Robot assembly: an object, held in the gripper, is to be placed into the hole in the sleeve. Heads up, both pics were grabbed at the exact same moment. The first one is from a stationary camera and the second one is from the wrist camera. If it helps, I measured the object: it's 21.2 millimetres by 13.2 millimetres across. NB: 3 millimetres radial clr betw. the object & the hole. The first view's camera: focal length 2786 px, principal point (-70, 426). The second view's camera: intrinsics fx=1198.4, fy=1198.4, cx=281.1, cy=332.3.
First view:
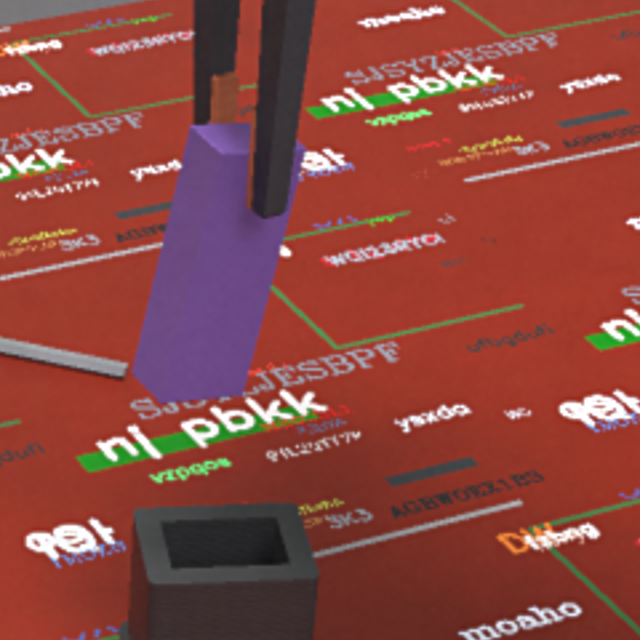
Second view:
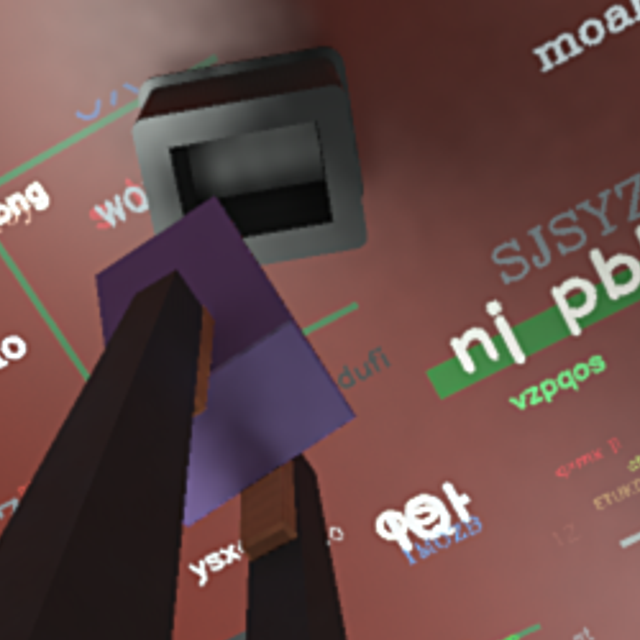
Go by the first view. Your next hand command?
Swing the object's rear end 9° to the left and 3° toward the viewer, pivoting on its leading end. Turn it 22° clockwise, as seen from its rear end. Move the object 10.7 mm to the right and 2.2 mm away from the viewer. Then push it straight in.
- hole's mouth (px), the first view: (224, 542)
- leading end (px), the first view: (186, 385)
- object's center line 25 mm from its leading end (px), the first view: (211, 286)
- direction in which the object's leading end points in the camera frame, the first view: [-0.17, 0.85, 0.50]
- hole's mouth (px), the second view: (252, 185)
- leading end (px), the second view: (179, 270)
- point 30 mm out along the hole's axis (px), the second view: (250, 232)
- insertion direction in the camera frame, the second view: [-0.02, -0.36, 0.93]
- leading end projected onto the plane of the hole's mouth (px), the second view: (193, 196)
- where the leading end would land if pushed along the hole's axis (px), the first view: (177, 544)
